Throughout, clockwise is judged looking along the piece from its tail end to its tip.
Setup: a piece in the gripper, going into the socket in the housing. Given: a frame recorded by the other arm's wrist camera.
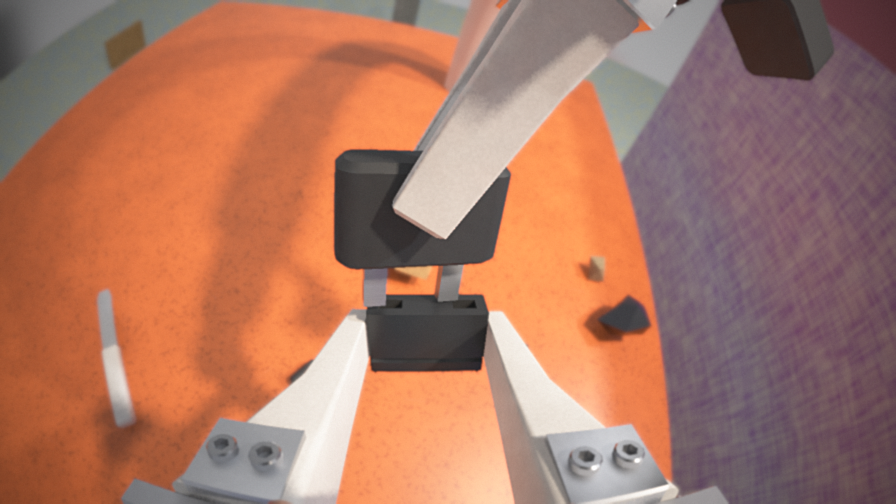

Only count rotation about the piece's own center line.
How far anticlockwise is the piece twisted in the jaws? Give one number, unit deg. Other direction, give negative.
+14
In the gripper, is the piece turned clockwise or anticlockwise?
anticlockwise
